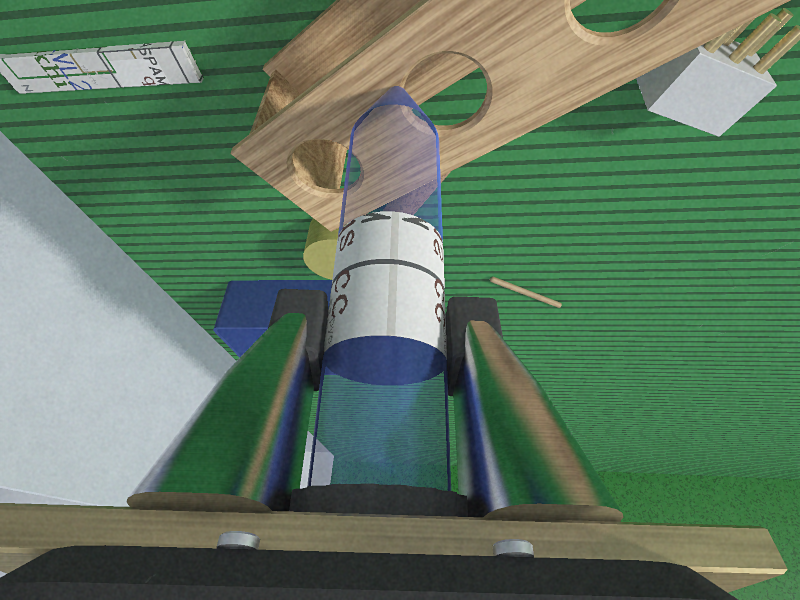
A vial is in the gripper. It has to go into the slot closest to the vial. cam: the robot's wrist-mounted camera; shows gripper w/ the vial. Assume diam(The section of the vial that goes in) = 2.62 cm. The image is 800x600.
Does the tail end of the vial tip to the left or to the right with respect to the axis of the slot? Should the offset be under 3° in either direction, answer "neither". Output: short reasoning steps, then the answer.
Tip at (396, 95)
50 mm back along its center line: (391, 211)
If it were straight, that would be at (384, 211)
The difference has a component of 7.1 px to the right
At about 3.8 px/mm, that's 7.1 / 3.8 = 1.9 mm
Its tail end leans asin(1.9 / 50) = 2° that way, so its tip points to the left
=> neither
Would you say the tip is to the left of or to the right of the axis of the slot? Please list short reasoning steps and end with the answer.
Tip at (396, 95), slot at (445, 97)
Gap along the axis ≈ 1.2 mm
Pushed straight in, it lands at (397, 93)
Its miss has a component of 48.2 px to the left
Scale that way ≈ 3.09 px/mm
Offset = 48.2 / 3.09 = 15.6 mm
=> left
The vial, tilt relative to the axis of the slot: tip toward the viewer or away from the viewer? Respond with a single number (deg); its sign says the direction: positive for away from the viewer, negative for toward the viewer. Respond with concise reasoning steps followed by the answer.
If it were straight, the vial would be seen about 34° from end-on
It's seen about 34° from end-on
Its tail end leans 34 - 34 = 0°
=> 0
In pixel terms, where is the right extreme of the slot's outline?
(486, 99)
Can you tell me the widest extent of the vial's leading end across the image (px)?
20 px
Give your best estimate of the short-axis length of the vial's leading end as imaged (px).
18 px
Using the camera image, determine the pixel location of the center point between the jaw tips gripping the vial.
(387, 315)
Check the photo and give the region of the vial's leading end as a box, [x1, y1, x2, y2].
[386, 85, 406, 104]
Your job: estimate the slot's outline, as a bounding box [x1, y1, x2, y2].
[403, 56, 487, 132]
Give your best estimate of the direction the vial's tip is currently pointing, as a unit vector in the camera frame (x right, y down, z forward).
[0.02, -0.85, 0.52]
